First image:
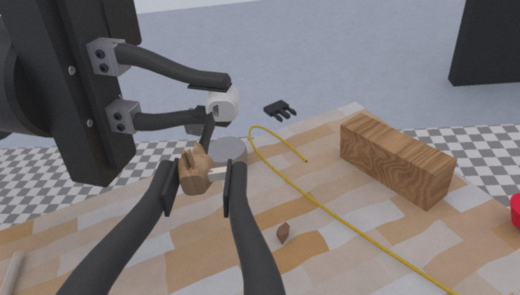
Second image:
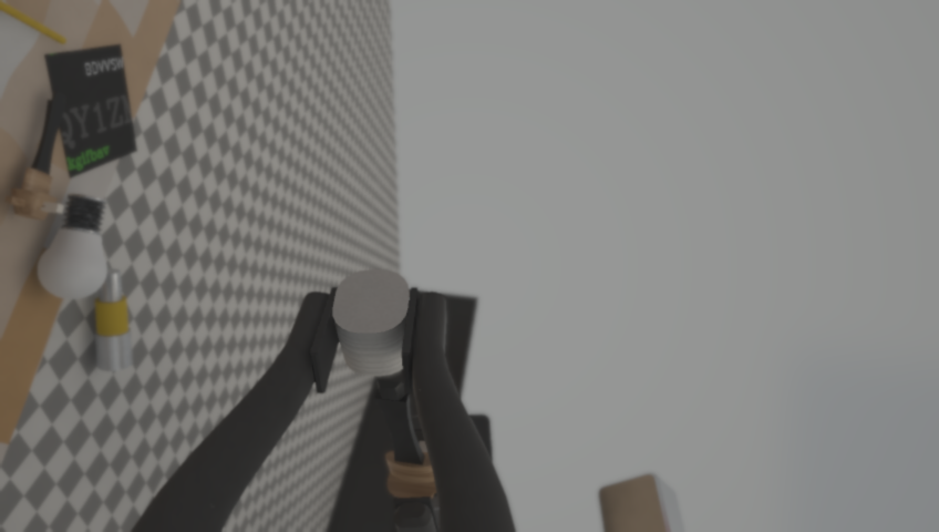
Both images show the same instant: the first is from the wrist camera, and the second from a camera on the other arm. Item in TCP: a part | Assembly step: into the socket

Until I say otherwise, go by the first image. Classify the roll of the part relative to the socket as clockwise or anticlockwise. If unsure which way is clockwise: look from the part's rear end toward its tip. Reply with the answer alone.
anticlockwise
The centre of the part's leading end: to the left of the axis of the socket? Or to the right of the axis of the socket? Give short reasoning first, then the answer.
Tip at (211, 116), socket at (215, 111)
Gap along the axis ≈ 8.3 mm
Pushed straight in, it lands at (213, 108)
Its miss has a component of 2.8 px to the left
Scale that way ≈ 1.87 px/mm
Offset = 2.8 / 1.87 = 1.5 mm
=> left
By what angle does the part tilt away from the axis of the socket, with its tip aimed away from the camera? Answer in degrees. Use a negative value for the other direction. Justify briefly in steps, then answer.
If it were straight, the part would be seen about 32° from end-on
It's seen about 28° from end-on
Its rear end leans 32 - 28 = 4° nearer to the camera, so its tip points further from the camera
=> +4
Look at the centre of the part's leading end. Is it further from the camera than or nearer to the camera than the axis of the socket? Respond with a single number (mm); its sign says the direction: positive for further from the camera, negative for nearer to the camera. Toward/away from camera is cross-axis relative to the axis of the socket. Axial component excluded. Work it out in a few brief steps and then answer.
The first image: tip at (211, 116), socket at (215, 111)
The second image: tip at (388, 384), socket at (378, 359)
Let g be the gap along the axis, d the offset away from the first image's camera, and s the offset to the right in the first image
s ≈ -1.5 mm
In the first image it looks 3.1 mm out along the axis: 0.51 g + 0.86 d + 0.01 s = 3.1
In the second image it looks 6.1 mm out along the axis: 0.58 g - 0.02 d - 0.81 s = 6.1
Solving: g = 8.4 mm, d = -1.3 mm
=> -1.3
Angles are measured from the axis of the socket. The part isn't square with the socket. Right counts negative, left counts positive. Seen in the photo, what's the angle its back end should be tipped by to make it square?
-2°
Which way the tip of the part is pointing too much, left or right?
It points too much to the right.
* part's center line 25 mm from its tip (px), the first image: (205, 141)
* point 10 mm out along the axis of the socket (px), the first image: (213, 120)
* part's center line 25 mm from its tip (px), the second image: (403, 436)
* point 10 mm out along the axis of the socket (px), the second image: (383, 383)
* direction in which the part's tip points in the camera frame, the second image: [-0.07, -0.70, -0.71]
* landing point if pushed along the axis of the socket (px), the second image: (384, 364)
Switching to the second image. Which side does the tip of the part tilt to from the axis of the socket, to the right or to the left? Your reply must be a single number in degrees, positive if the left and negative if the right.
+4
